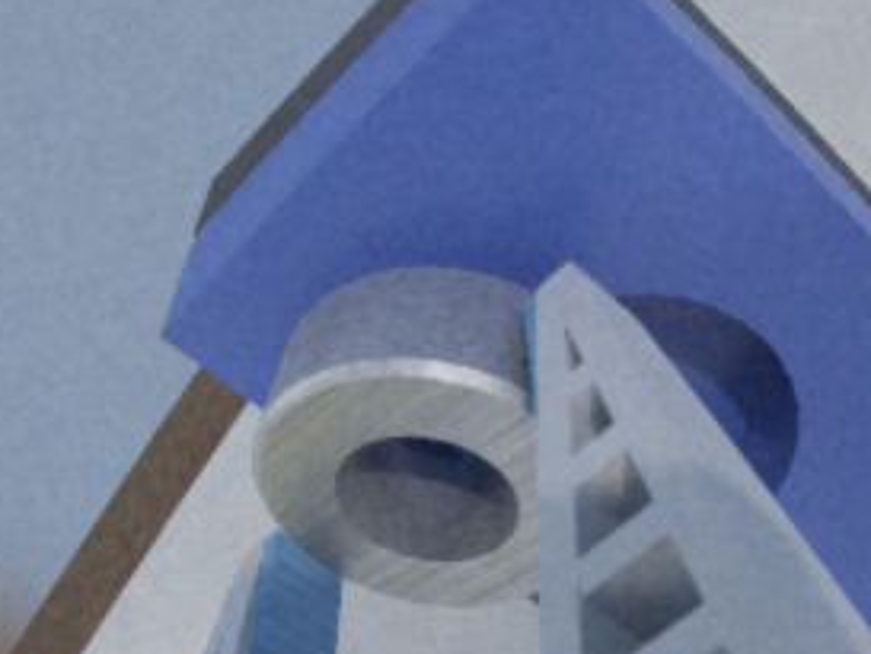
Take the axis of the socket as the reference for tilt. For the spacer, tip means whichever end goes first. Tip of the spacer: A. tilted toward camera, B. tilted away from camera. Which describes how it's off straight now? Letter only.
A

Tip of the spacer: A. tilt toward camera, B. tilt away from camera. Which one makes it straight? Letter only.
B

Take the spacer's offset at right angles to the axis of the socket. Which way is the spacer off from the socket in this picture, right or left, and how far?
Left, 18.9 mm

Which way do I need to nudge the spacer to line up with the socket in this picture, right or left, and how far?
Right, 18.9 mm

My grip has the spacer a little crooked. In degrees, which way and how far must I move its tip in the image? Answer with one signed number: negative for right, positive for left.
11°

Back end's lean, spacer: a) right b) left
b

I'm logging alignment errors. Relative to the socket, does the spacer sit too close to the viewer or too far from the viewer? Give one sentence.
It sits too close to the viewer.
